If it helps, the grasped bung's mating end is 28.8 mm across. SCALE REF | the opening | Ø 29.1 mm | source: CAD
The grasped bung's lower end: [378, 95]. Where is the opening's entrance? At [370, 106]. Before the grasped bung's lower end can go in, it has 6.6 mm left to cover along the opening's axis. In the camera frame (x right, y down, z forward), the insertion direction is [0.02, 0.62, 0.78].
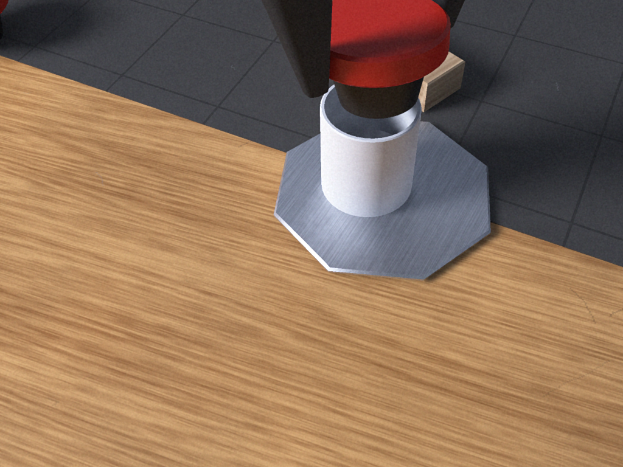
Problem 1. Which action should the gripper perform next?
Swing the grasped bung's tail end 3.9° right and 6.9° towards the camera, pivoting on its bottom. Move the grasped bung 2.2 mm left and 2.6 mm away from the camera. Then slide it straight in.
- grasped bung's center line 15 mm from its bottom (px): [377, 51]
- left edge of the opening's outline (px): [324, 103]
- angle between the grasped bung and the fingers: 7.9°
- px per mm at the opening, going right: 3.2
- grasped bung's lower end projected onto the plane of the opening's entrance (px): [377, 112]
